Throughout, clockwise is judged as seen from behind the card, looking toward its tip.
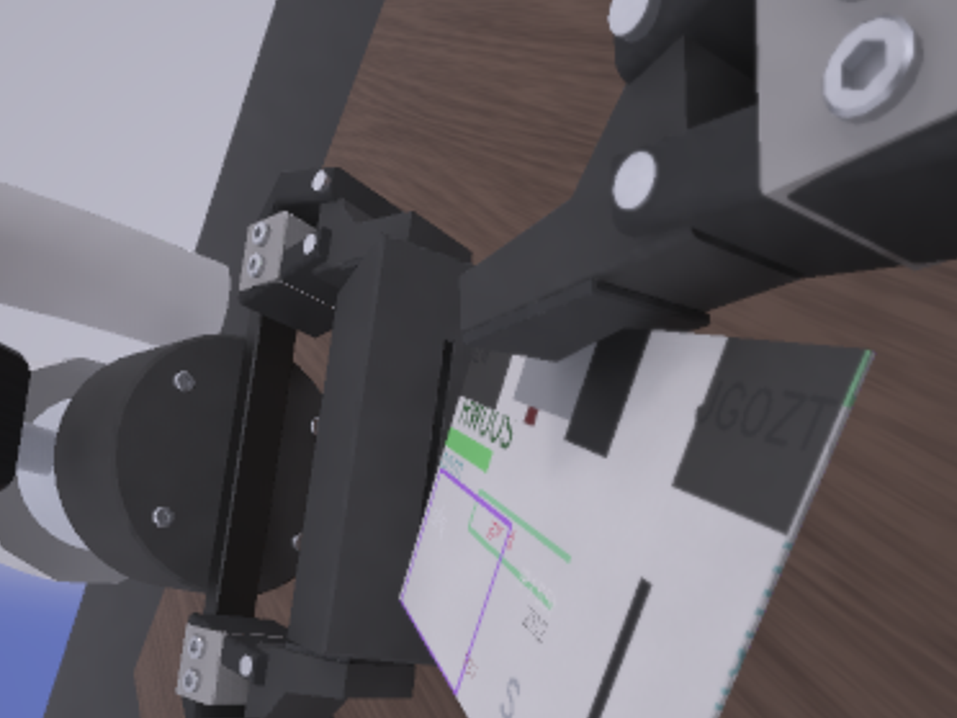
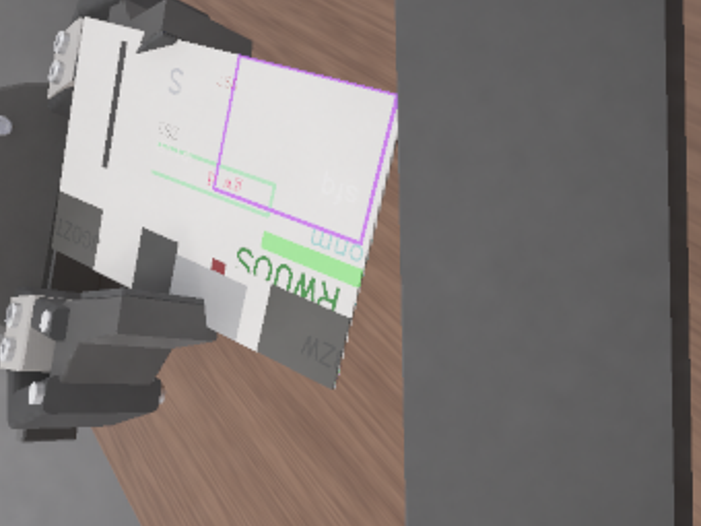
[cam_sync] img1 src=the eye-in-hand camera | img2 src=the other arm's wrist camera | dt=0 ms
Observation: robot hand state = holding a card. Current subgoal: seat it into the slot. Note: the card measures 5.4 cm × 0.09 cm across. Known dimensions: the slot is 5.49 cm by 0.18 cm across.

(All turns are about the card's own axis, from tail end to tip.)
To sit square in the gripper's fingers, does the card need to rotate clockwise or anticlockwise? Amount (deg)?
Anticlockwise, 14°

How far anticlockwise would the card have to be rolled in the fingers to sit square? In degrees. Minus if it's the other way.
14
